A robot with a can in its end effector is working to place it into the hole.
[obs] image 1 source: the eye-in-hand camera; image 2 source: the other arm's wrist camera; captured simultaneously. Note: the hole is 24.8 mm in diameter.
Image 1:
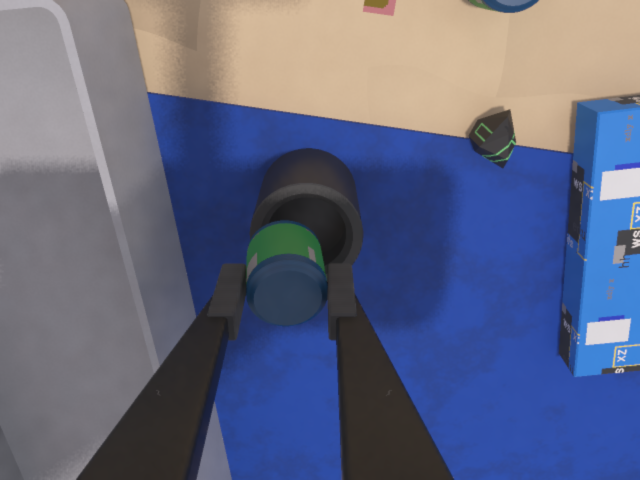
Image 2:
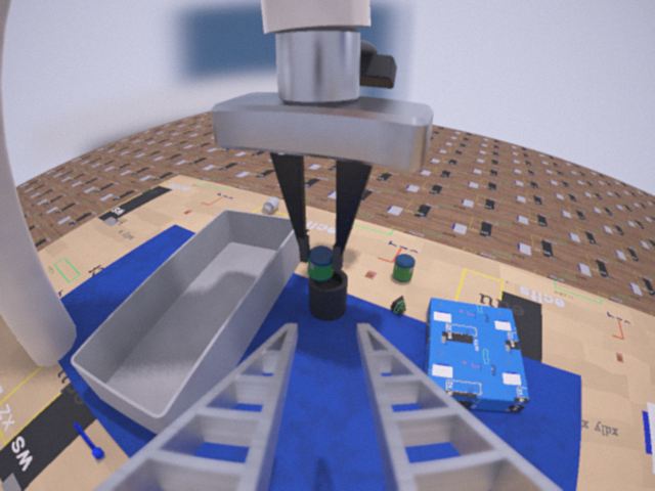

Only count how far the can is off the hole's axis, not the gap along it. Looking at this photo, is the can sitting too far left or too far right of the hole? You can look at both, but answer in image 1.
It's sitting too far left.
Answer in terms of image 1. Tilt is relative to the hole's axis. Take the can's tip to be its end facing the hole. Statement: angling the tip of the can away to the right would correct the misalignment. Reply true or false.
true
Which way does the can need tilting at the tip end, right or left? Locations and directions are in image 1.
Right
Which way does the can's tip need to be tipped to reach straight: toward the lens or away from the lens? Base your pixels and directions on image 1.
Away from the lens, by 5°.
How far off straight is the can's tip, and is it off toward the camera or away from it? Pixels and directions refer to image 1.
5°, toward the camera
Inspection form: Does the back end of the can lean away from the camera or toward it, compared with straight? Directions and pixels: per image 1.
The back end leans 5° away from the camera.
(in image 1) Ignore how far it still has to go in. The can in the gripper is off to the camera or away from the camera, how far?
Away from the camera, 3 mm.
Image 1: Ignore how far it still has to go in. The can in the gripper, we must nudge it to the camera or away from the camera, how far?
To the camera, 3 mm.
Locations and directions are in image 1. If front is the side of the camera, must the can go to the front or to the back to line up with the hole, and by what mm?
To the front, 3 mm.
